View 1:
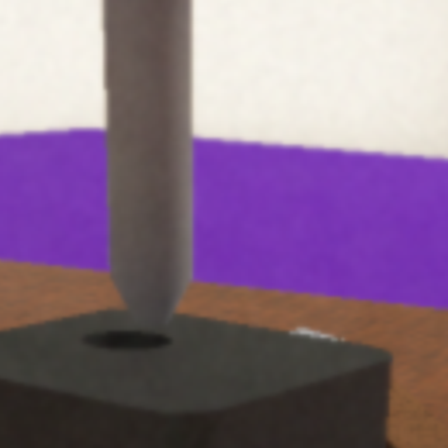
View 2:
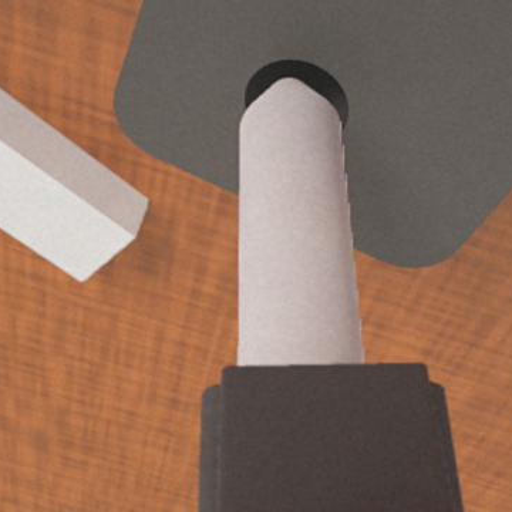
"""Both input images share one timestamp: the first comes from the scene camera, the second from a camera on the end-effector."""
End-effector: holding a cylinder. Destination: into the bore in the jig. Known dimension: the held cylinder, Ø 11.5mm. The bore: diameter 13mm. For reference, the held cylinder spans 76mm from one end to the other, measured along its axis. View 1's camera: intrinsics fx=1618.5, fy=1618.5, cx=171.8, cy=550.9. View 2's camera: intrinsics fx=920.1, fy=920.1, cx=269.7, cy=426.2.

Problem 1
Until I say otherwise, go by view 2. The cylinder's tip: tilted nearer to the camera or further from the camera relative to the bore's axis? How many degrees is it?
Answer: 5° further
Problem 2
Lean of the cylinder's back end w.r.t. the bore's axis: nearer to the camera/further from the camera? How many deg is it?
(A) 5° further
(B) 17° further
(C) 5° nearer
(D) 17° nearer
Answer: C
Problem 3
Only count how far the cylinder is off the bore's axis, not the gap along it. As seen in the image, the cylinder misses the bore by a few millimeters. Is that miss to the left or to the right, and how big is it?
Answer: To the left, 1.2 mm
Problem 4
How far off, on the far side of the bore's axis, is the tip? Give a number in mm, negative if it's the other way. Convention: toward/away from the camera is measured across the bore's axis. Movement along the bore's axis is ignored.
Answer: -3.4
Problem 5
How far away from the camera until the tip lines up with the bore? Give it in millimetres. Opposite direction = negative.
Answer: 3.4
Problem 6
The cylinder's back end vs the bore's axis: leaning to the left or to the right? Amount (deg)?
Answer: 12° right
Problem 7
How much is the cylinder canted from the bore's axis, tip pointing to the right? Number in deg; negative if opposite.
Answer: -12
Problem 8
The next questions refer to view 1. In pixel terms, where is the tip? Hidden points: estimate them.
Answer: (152, 321)
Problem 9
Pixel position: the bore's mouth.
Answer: (126, 340)
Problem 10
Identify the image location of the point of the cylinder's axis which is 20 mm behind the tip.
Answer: (150, 182)
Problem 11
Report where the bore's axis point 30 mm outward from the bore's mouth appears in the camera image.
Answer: (128, 120)
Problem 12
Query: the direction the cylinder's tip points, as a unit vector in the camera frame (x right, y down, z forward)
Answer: [0.01, 0.85, 0.53]
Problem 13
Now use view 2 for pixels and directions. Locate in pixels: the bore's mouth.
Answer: (296, 106)
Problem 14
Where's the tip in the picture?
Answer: (288, 95)
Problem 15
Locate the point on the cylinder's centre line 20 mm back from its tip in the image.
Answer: (294, 211)
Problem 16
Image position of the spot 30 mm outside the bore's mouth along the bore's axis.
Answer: (243, 287)
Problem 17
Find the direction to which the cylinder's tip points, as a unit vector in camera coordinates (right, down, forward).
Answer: [-0.02, -0.81, 0.58]
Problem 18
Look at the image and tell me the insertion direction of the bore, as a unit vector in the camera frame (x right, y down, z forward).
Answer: [0.20, -0.82, 0.54]
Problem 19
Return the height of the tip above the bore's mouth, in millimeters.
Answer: 2.9
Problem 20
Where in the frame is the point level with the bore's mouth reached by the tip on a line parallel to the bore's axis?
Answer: (293, 80)
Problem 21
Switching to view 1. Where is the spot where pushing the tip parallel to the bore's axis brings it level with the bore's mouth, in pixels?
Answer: (151, 341)
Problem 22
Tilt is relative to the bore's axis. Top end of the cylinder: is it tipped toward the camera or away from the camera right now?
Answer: toward
